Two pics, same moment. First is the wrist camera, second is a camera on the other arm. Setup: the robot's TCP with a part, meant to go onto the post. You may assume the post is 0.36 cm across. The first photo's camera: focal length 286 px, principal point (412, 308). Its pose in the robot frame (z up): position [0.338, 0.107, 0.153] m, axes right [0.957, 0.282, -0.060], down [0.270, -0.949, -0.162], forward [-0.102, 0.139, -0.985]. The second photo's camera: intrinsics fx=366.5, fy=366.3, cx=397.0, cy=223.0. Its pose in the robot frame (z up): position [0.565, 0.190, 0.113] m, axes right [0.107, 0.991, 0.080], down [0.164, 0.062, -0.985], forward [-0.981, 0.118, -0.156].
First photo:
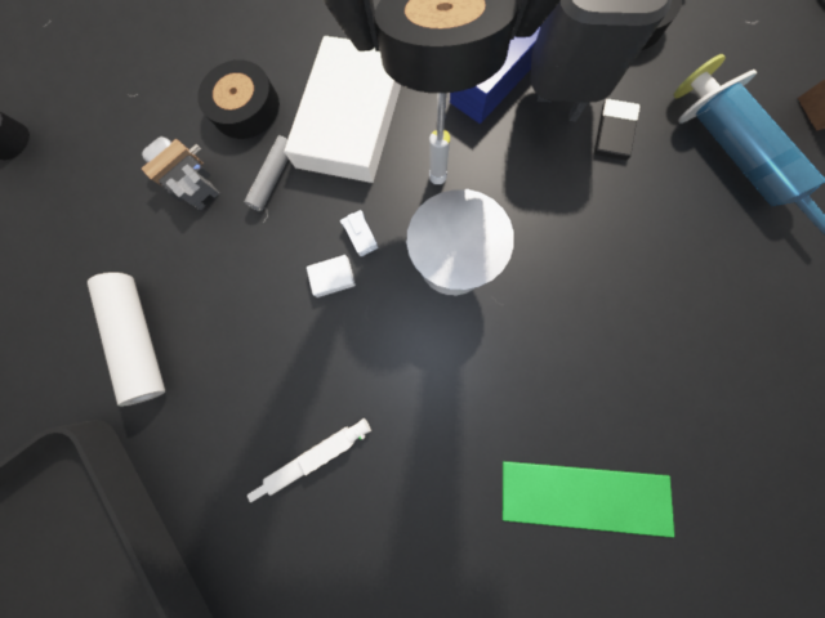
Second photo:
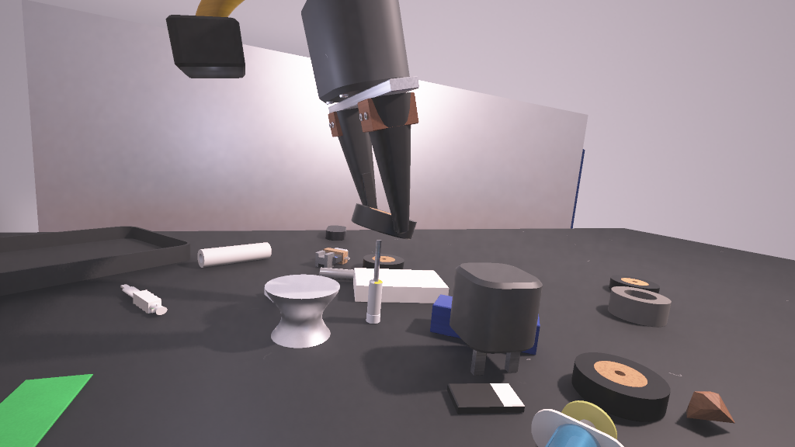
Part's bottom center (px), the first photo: (443, 56)
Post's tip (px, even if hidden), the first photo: (442, 78)
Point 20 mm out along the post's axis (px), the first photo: (445, 16)
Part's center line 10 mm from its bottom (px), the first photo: (444, 18)
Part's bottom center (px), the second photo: (381, 230)
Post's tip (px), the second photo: (378, 240)
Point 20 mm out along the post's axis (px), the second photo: (381, 211)
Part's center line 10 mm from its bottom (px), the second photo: (385, 216)
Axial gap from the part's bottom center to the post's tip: 7 mm
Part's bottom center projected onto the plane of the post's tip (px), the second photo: (380, 240)
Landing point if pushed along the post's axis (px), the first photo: (442, 75)

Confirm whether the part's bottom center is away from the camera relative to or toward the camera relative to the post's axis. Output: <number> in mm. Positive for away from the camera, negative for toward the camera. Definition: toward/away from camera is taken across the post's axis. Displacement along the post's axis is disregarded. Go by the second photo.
1

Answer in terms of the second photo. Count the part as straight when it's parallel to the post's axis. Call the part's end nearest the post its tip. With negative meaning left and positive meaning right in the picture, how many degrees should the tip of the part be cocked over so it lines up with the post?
13°

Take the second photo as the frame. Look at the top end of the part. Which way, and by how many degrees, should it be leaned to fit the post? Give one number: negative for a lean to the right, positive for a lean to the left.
+13°

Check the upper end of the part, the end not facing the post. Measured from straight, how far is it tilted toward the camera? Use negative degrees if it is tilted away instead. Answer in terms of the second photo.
-5°

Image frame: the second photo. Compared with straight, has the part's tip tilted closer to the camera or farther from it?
Closer to the camera.

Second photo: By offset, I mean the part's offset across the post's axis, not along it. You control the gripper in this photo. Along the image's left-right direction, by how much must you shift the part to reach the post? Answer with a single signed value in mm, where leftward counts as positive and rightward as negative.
+1 mm

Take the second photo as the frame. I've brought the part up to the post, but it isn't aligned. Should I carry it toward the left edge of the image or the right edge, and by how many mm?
The left edge, 1 mm
